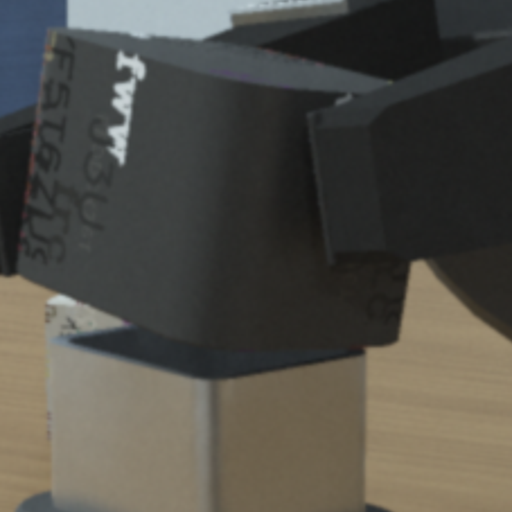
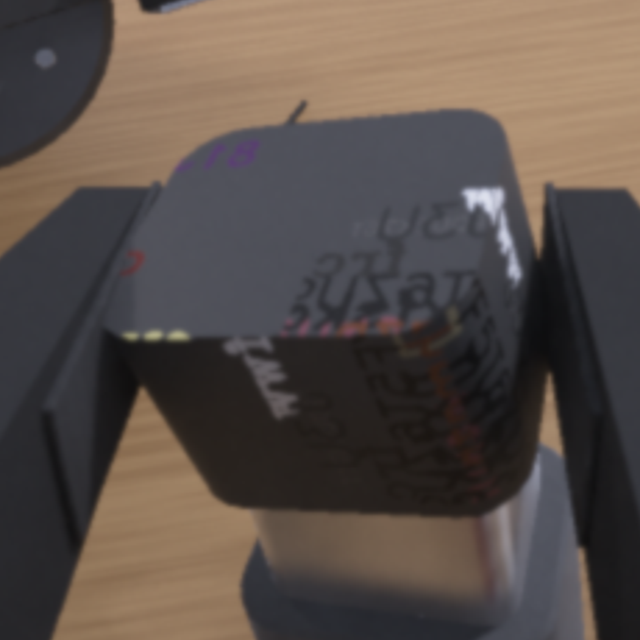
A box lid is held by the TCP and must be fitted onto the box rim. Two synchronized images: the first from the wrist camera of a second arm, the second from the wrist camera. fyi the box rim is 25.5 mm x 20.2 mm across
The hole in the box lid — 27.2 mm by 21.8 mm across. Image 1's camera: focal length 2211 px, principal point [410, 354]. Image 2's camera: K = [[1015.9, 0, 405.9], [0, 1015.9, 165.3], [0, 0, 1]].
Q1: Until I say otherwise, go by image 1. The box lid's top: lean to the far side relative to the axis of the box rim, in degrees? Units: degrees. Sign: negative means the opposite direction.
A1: -1
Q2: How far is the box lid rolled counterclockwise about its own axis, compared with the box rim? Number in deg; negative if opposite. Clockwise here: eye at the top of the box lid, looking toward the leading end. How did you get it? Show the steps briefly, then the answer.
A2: Across its leading end, its midline runs from [91, 308] to [312, 304]
Matched to the box rim, that would run from [91, 308] to [312, 304]
So it's rolled about 0°
Final answer: 0
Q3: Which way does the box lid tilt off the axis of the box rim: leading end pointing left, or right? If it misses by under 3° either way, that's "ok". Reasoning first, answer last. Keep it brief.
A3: Leading end at [206, 306]
20 mm back along its center line: [238, 91]
If it were straight, that would be at [205, 88]
The difference has a component of 33.3 px right
At about 11.11 px/mm, that's 33.3 / 11.11 = 3.0 mm
Its top leans asin(3.0 / 20) = 9° that way, so its leading end points left
Final answer: left
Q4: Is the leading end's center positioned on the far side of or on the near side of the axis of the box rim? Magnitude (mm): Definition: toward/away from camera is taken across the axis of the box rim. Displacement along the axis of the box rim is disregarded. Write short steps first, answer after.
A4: Image 1: leading end at [206, 306], box rim at [206, 345]
Image 2: leading end at [382, 392], box rim at [388, 419]
Let g be the gap along the axis, d the offset away from image 1's camera, and s the offset to the right in image 1
s ≈ 0.0 mm
In image 1 it looks 3.6 mm out along the axis: 0.98 g + 0.2 d = 3.6
In image 2 it looks 2.6 mm out along the axis: 0.7 g - 0.64 d - 0.33 s = 2.6
Solving: g = 3.7 mm, d = 0.0 mm
Final answer: 0.0 mm
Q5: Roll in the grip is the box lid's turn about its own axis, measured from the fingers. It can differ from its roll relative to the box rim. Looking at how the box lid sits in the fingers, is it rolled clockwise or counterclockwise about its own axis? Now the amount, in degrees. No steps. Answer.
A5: clockwise, 12°
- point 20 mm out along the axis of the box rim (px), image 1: [205, 129]
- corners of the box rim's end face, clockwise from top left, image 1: [36, 339], [204, 313], [380, 352], [209, 383]
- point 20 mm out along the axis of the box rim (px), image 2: [355, 257]
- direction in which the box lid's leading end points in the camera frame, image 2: [0.26, 0.77, 0.58]
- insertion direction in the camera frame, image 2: [0.14, 0.83, 0.53]
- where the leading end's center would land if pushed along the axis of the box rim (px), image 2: [388, 419]
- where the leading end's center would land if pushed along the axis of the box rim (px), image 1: [206, 345]
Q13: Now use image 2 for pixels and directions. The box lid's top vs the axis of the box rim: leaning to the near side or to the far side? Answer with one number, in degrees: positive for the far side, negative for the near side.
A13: -3
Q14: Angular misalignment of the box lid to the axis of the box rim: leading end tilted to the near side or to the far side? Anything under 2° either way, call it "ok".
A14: far side
